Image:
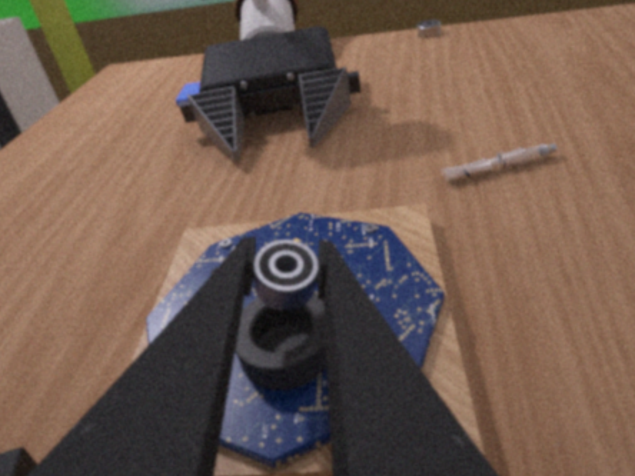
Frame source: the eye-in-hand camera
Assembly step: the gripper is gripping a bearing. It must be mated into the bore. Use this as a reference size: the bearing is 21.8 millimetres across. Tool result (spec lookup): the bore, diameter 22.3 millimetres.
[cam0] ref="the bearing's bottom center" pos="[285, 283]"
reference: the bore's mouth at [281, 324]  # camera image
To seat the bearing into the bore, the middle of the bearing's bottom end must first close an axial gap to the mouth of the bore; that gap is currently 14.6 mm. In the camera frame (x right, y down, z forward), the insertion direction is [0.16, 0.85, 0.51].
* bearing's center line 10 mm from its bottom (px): [286, 265]
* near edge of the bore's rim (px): [288, 348]
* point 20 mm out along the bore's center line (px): [269, 283]
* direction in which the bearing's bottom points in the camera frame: [-0.08, 0.78, 0.62]
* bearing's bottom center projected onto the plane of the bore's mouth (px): [293, 312]
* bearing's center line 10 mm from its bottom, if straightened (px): [279, 262]
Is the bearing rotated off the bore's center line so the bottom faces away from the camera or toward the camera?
away
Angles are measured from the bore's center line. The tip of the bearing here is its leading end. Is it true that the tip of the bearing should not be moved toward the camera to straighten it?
No
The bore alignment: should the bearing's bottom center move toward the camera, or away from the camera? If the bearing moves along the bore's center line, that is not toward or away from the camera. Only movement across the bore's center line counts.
toward
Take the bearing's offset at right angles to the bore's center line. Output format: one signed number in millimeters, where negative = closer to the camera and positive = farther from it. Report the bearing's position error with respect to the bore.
4
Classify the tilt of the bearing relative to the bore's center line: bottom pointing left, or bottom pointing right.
left
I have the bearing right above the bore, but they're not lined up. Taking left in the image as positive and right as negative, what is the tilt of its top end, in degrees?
-11°
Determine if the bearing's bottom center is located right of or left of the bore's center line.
right
